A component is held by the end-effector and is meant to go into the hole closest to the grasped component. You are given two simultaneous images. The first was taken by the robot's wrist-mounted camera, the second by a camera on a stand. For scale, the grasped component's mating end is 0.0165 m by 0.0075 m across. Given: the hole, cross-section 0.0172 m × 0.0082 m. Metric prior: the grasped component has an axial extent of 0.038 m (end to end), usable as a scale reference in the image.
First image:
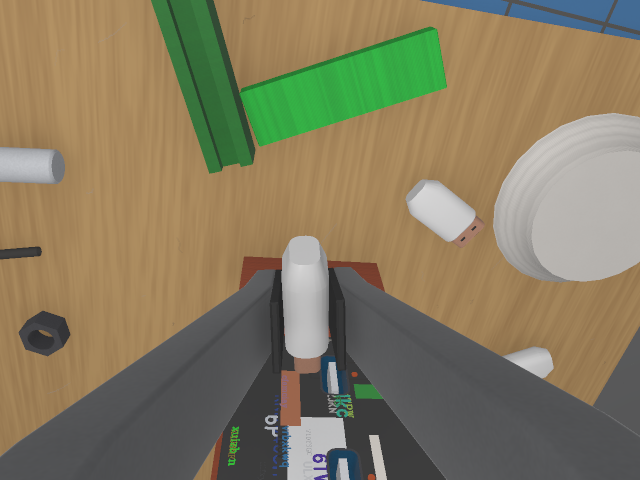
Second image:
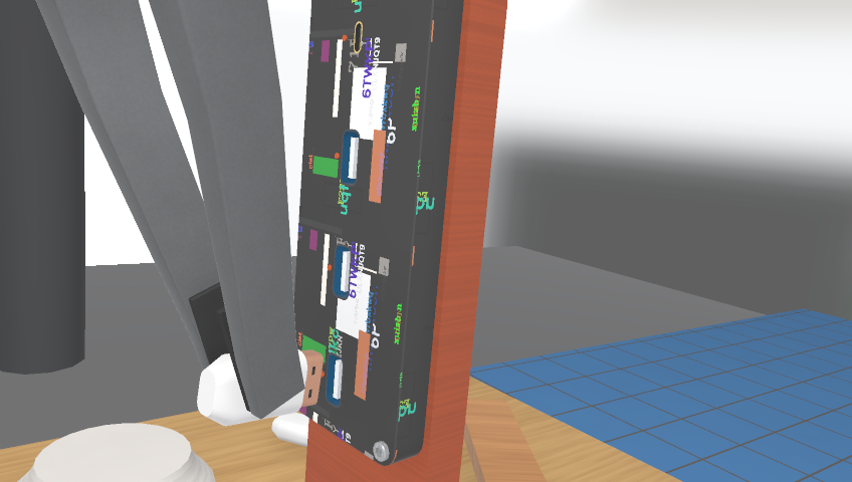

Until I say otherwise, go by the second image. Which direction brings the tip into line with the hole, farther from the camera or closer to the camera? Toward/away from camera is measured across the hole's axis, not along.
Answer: Farther
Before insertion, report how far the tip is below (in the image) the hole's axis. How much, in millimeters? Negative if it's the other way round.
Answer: -2.5
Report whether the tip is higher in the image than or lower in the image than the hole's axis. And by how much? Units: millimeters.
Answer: Higher, 2.5 mm
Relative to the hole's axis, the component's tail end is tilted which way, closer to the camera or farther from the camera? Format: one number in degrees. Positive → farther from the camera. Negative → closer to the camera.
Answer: -8
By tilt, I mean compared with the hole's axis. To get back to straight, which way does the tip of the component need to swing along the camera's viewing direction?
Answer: Toward the camera
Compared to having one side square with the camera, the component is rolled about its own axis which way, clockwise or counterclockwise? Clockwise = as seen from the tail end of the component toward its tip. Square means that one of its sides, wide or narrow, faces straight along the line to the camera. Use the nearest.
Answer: Clockwise
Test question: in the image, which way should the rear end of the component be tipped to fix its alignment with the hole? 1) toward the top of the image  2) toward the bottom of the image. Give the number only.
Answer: 2
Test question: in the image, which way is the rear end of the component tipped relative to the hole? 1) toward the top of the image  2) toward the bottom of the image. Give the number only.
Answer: 1
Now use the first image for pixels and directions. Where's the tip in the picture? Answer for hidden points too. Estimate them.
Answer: (306, 351)
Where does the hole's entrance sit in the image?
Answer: (333, 374)
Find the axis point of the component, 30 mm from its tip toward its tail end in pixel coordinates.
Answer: (305, 273)
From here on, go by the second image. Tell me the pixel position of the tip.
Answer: (313, 377)
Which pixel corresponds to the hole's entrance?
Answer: (334, 380)
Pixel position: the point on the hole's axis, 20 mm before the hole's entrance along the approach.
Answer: (283, 391)
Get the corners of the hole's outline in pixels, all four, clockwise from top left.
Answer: (329, 352), (343, 359), (339, 408), (325, 399)
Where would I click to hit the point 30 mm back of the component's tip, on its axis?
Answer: (230, 389)
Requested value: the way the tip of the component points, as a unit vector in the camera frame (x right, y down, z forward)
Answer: [0.65, 0.05, 0.75]
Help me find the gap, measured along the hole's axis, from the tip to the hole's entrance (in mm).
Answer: 16.2 mm
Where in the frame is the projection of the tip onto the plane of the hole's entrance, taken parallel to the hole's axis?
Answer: (354, 367)
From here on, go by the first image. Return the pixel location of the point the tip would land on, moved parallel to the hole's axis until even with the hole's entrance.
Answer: (302, 391)
